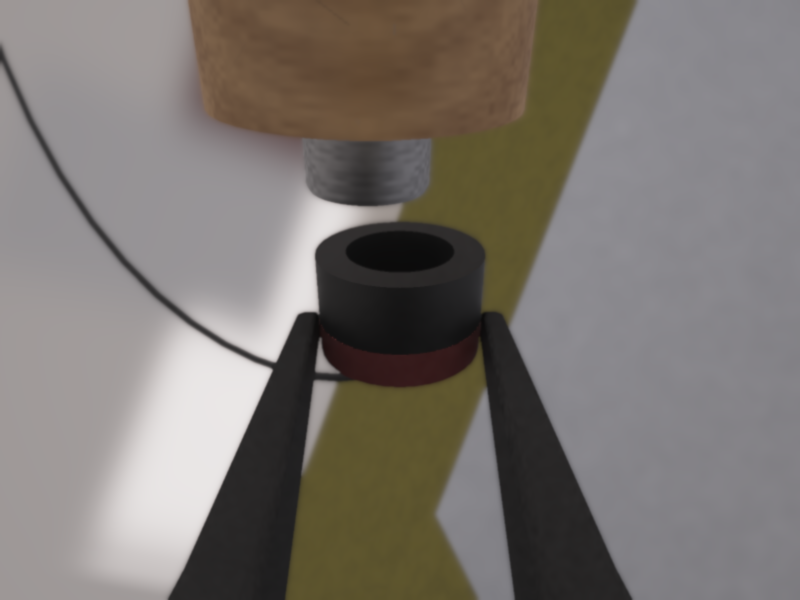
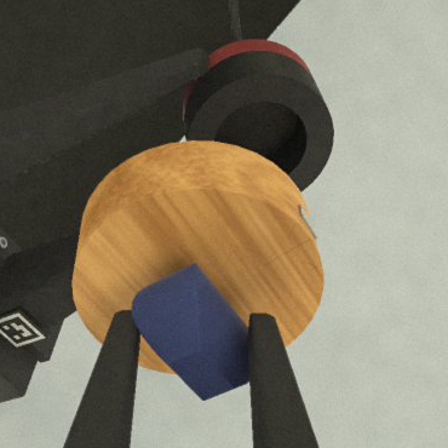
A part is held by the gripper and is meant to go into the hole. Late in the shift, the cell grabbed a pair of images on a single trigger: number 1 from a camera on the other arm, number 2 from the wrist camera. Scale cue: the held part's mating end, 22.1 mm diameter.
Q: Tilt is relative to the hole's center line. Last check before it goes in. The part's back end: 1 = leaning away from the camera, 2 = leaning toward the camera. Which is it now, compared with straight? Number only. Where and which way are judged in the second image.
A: 1
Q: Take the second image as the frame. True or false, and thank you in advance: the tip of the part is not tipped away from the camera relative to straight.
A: True
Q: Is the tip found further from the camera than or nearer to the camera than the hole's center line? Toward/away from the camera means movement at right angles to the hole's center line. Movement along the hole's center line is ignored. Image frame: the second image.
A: Further
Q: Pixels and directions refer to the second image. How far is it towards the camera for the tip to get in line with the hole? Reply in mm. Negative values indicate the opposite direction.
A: +1.1
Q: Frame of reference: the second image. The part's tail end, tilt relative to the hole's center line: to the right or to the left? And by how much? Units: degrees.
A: Left, 2°
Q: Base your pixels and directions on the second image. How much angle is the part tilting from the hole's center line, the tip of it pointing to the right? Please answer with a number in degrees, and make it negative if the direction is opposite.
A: +2
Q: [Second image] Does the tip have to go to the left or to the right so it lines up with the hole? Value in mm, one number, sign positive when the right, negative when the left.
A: +19.0
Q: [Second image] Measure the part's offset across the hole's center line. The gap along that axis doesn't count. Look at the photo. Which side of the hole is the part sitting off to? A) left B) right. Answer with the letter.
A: A
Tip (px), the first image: (367, 186)
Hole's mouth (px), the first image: (399, 249)
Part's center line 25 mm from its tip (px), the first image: (365, 31)
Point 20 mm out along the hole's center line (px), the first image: (399, 160)
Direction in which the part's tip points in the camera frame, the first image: [-0.02, 0.87, 0.50]
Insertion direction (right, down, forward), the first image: [0.00, 0.89, 0.46]
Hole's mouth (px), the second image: (260, 145)
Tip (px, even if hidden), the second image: (193, 204)
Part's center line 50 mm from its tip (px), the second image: (200, 360)
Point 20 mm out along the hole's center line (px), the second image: (271, 185)
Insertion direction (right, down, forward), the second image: [-0.03, -0.63, 0.77]
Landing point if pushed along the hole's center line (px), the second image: (189, 163)
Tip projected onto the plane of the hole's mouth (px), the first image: (370, 285)
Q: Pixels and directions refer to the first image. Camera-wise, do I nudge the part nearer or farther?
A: farther
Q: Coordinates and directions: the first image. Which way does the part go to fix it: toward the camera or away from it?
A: Away from the camera, 18.0 mm.
